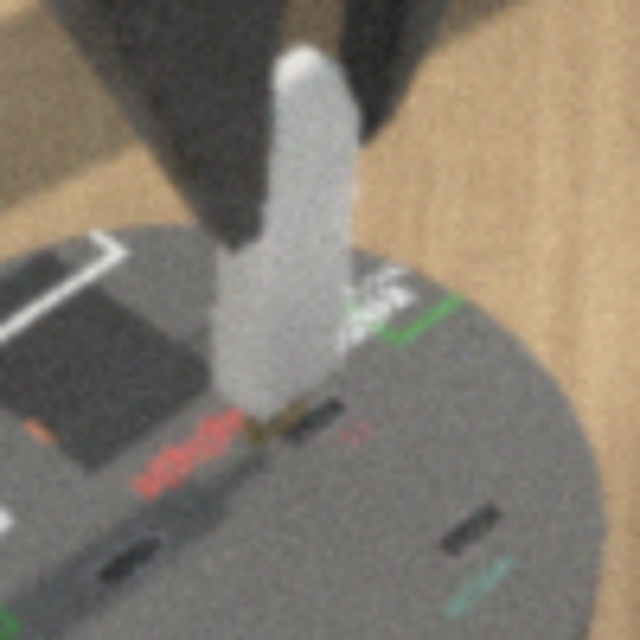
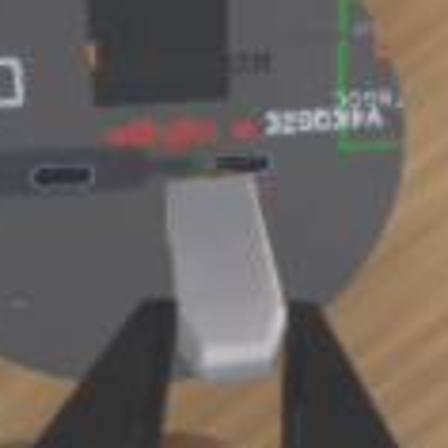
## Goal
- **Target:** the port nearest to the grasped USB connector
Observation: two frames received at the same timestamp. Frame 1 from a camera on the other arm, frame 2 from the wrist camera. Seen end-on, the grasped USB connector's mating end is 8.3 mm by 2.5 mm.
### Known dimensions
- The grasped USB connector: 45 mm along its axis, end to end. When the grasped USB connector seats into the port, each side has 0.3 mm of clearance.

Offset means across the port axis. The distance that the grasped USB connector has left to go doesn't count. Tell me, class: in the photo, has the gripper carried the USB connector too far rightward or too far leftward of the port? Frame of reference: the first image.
It has carried it too far leftward.
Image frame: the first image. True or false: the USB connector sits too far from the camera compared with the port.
False
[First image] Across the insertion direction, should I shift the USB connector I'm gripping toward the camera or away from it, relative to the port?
I should shift it away from the camera.
